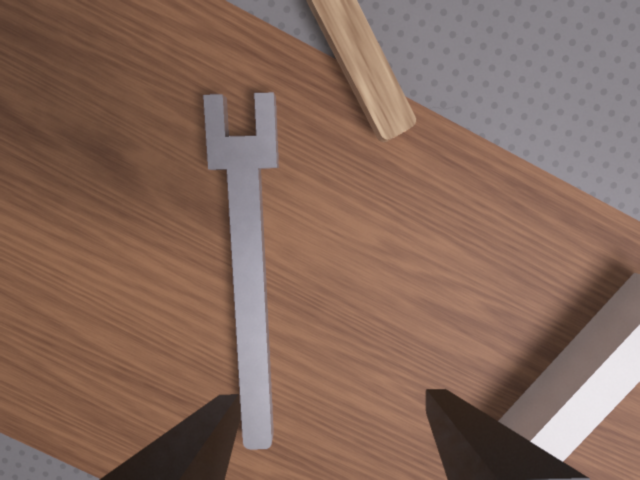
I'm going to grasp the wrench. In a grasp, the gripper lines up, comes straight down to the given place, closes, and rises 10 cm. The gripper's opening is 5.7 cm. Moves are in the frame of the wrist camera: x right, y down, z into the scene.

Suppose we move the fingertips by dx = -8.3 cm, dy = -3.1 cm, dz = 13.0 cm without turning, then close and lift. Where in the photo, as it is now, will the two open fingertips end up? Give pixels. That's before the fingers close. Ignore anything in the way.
(144, 272) and (237, 269)

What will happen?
A finger hits the wrench on the way in.
